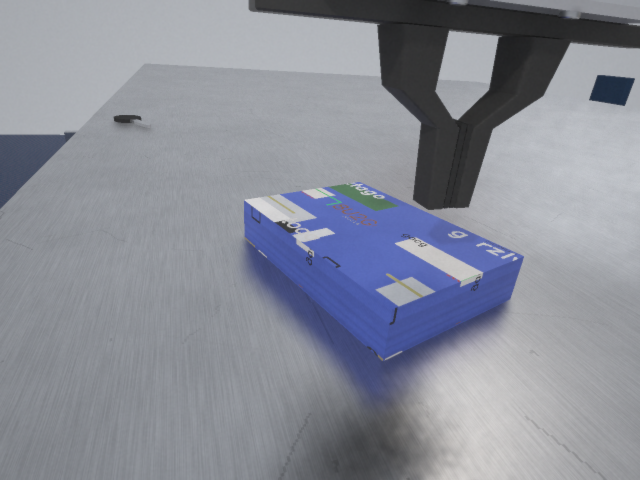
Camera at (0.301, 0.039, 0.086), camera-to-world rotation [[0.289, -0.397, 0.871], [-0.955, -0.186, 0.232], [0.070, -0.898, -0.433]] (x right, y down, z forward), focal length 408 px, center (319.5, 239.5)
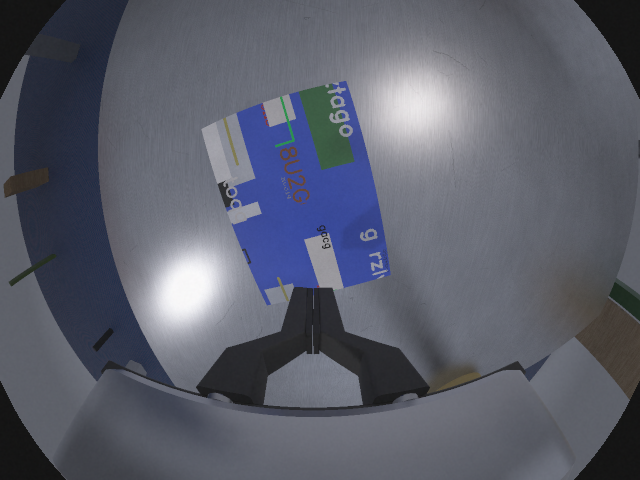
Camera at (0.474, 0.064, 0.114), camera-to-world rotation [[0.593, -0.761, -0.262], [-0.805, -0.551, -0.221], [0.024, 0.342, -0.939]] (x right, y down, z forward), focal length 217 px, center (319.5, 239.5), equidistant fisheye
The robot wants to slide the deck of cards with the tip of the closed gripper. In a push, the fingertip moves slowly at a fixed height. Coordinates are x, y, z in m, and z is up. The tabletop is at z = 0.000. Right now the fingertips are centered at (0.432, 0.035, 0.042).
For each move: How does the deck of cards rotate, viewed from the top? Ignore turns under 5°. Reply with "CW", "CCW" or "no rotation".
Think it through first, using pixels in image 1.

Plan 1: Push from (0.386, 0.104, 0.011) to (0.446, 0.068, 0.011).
Center of mass: (367, 246)
Path: (179, 311) to (343, 251)
Looking along the push, its line passes 0.001 m left of the center of mass.
That leaves almost no lever to turn it.
Answer: no rotation
